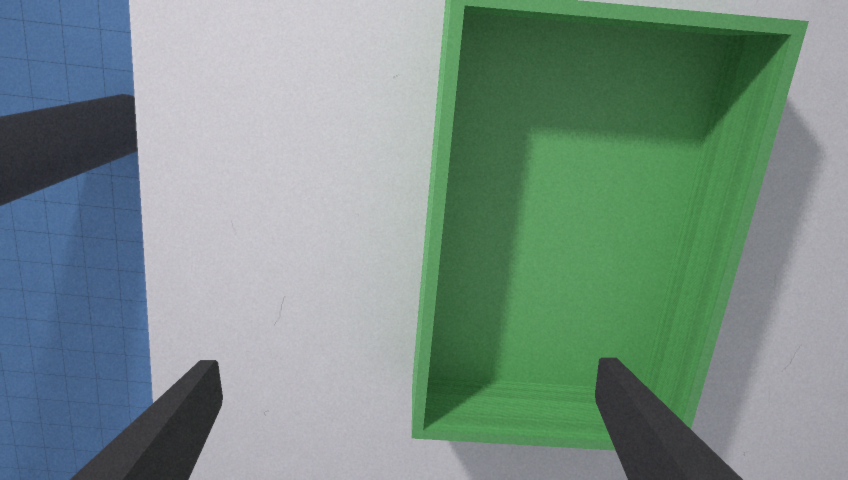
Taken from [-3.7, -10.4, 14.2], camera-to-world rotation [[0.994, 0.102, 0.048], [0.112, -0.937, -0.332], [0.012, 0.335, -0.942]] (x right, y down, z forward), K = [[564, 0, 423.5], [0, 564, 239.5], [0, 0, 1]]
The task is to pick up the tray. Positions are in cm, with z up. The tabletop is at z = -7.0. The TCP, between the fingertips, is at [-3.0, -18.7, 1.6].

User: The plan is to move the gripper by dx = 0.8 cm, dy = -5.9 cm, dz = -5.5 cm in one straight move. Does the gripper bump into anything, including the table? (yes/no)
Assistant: yes

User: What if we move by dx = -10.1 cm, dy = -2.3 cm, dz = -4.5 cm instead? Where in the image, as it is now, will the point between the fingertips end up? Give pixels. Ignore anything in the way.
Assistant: [110, 334]

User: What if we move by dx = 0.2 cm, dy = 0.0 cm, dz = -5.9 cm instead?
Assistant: [417, 285]
